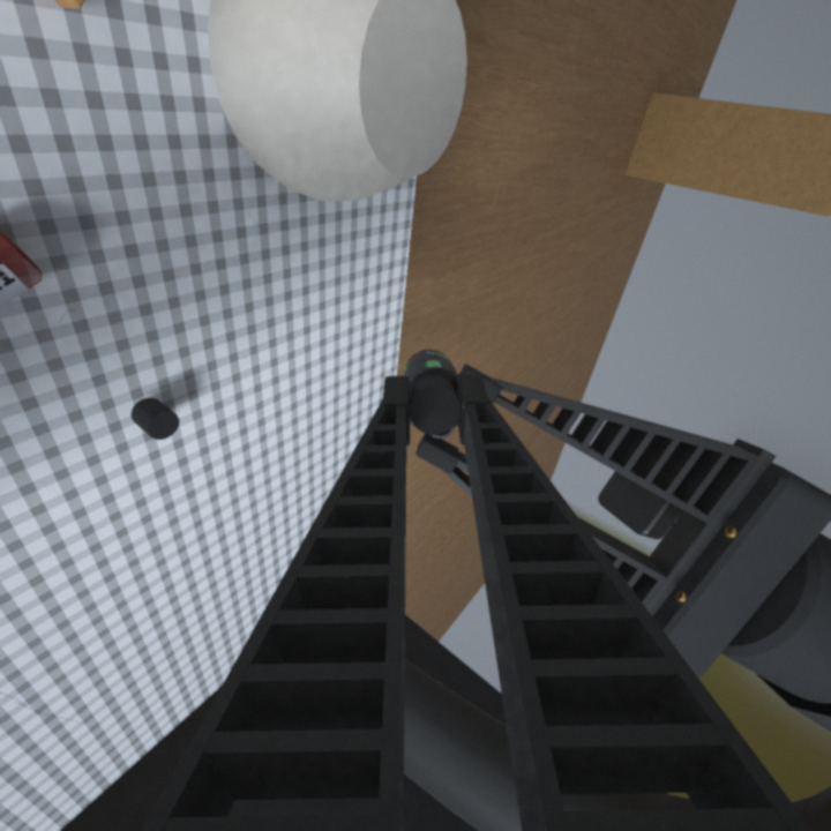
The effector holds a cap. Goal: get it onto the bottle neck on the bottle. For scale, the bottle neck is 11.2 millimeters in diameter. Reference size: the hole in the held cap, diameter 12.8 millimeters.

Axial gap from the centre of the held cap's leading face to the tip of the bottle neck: 0.3 mm

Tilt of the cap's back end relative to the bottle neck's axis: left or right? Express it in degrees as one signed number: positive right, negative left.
0
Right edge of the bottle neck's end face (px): (455, 424)
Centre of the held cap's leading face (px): (432, 398)
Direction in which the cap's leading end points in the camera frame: [0.00, -0.25, 0.97]
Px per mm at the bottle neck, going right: 2.7
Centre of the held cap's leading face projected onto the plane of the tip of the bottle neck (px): (432, 398)

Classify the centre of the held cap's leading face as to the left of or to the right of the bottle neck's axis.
Left
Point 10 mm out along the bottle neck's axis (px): (442, 431)

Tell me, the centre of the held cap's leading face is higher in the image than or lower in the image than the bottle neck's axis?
Higher

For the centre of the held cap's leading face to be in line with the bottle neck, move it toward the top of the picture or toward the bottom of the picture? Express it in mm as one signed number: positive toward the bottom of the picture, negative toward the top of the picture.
10.0
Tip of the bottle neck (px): (440, 424)
